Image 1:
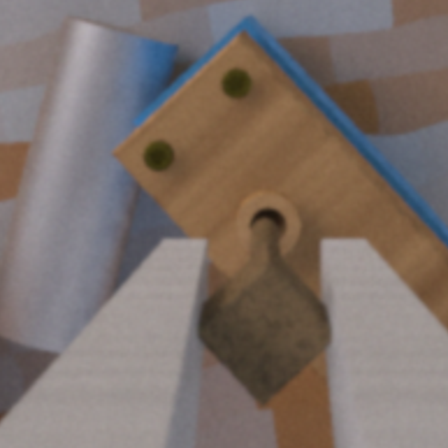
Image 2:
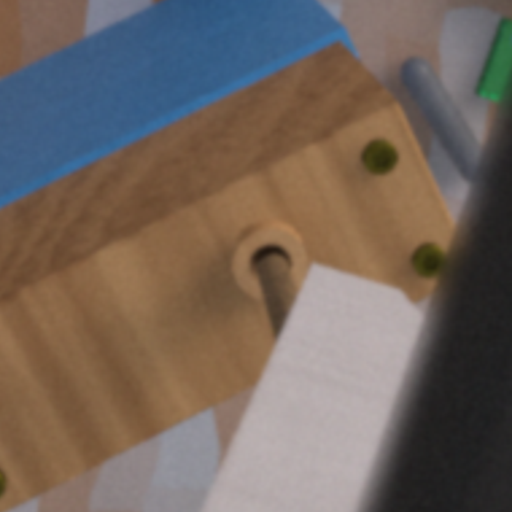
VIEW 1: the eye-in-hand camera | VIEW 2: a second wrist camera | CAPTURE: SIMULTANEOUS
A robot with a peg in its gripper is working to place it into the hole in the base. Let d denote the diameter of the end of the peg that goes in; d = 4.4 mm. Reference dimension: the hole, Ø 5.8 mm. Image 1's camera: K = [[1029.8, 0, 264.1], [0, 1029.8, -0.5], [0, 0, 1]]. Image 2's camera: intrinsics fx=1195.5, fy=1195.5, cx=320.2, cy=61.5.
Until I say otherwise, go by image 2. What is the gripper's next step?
Shift the peg 0.1 cm away from the camera. Then guide it straight in.
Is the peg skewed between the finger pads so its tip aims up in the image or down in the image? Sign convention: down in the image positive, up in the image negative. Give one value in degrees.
0
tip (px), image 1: (264,232)
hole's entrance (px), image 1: (268,226)
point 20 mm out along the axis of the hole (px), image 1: (268,257)
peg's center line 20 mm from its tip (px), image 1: (264,265)
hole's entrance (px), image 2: (270,264)
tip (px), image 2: (272,270)
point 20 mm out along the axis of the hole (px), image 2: (290,327)
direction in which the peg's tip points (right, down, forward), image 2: [-0.16, -0.21, 0.97]
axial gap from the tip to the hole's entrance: 0.3 cm
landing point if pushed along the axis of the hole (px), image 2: (269,260)
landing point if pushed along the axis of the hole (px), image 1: (264,227)
